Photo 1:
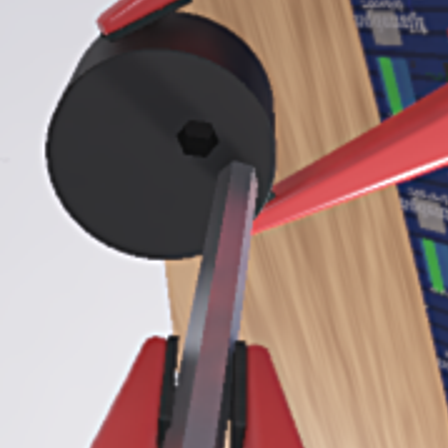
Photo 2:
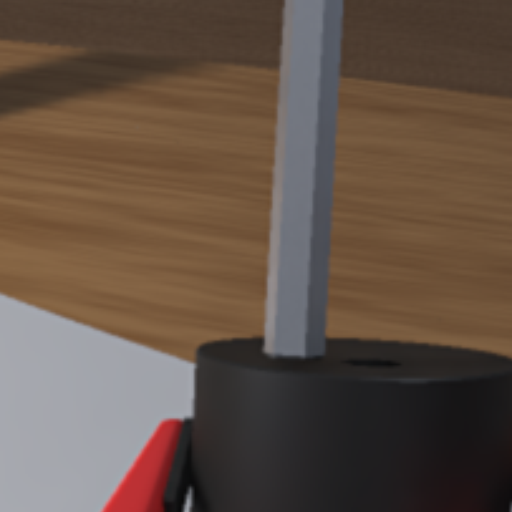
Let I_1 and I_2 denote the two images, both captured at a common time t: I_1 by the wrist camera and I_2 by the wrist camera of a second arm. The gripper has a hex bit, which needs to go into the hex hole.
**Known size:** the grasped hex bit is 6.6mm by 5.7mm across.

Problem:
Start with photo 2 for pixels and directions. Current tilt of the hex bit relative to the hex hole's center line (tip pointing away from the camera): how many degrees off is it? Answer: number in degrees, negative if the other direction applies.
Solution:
-3
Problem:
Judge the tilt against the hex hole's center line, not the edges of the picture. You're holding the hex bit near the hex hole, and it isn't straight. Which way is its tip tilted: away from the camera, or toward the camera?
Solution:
toward
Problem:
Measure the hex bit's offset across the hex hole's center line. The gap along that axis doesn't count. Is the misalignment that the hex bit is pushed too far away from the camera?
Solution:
No
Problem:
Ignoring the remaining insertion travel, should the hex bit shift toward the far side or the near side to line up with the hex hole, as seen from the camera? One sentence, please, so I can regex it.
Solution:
It should shift toward the far side.
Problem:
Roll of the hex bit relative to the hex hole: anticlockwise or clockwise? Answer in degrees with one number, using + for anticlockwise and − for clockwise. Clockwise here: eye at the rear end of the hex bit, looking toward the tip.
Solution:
-8
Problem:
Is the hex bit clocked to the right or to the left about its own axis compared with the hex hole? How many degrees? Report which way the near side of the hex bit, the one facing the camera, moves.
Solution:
left, 8°
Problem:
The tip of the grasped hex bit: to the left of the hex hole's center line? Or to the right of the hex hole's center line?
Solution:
left
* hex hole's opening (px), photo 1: (197, 138)
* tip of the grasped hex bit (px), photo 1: (238, 177)
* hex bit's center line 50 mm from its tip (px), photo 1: (208, 359)
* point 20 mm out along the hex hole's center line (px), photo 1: (190, 192)
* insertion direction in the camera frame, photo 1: [0.03, -0.32, 0.95]
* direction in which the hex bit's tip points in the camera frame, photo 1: [0.08, -0.34, 0.94]
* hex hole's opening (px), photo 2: (372, 363)
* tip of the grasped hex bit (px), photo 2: (293, 357)
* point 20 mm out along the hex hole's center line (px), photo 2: (381, 183)
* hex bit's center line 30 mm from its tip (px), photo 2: (309, 82)
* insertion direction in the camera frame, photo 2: [-0.05, 1.00, -0.08]
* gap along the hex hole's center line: 0.6 mm
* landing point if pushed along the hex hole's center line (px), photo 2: (293, 363)
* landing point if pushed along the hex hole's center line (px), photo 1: (238, 175)
